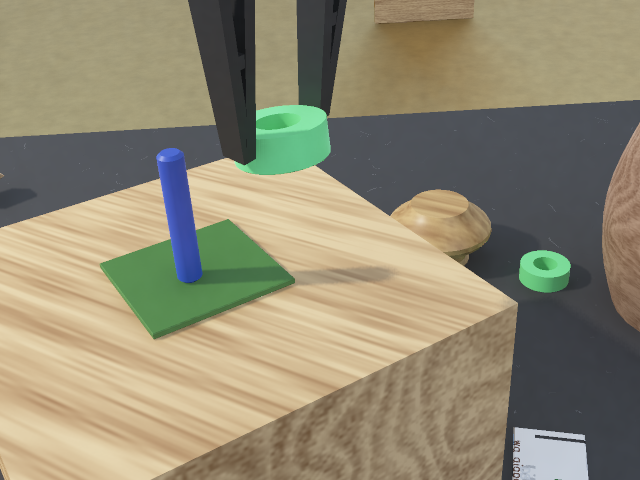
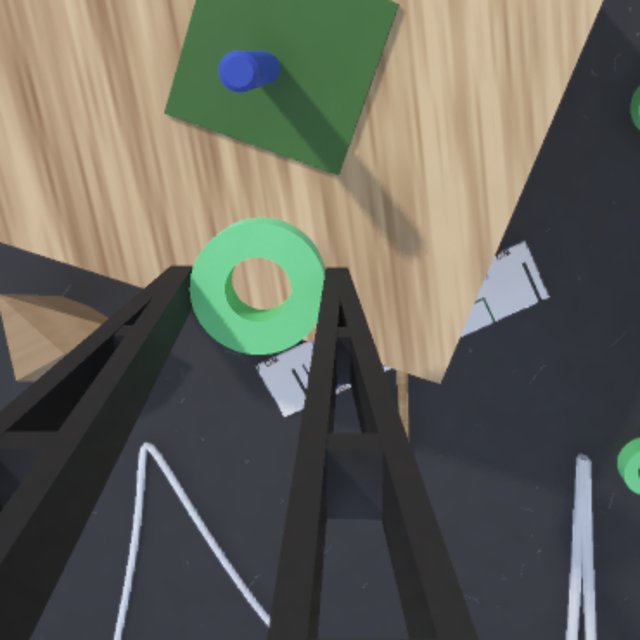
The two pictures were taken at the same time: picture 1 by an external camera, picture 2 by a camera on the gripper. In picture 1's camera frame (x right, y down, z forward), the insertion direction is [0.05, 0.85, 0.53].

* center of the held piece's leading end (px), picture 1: x=282, y=156
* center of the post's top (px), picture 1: x=169, y=152
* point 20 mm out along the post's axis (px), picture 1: x=159, y=89
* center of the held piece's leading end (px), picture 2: x=263, y=279
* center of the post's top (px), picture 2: x=238, y=71
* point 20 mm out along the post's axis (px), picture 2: x=220, y=74
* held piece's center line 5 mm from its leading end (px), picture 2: x=260, y=284
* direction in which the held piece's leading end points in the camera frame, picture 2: [-0.06, -0.17, 0.98]
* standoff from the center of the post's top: 8 mm
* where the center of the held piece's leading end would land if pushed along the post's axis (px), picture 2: x=267, y=268
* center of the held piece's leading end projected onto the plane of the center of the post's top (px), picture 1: x=284, y=181

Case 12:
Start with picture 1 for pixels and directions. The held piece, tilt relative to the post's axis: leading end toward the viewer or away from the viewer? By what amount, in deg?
5° toward

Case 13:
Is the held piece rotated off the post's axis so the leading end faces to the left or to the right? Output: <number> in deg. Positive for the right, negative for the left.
+3

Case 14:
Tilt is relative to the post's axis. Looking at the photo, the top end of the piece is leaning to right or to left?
left

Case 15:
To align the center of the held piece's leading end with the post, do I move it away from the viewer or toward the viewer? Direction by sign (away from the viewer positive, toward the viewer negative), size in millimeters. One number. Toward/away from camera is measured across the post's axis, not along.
+27
